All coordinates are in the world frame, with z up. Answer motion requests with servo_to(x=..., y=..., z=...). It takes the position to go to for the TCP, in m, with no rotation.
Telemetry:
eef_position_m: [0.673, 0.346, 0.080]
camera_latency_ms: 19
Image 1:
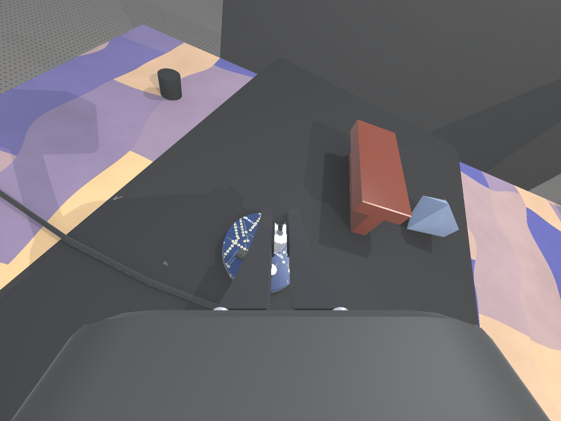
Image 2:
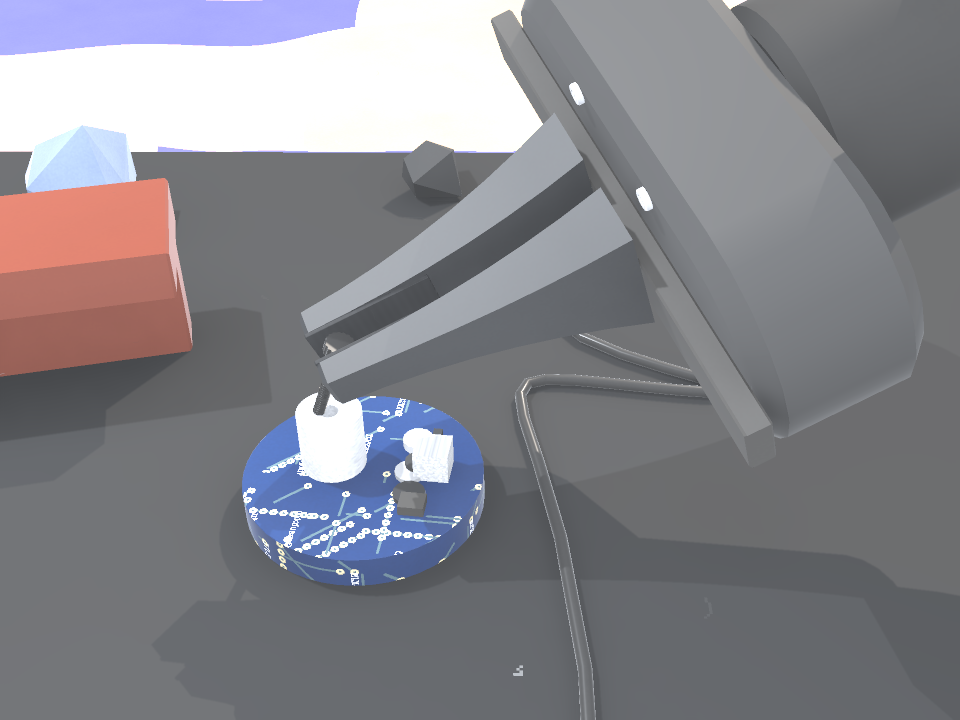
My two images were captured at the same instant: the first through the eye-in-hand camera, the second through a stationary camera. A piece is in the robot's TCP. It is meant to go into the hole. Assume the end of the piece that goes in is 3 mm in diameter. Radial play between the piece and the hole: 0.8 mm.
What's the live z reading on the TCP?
0.080

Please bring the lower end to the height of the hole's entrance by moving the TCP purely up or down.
servo_to(x=0.673, y=0.346, z=0.079)
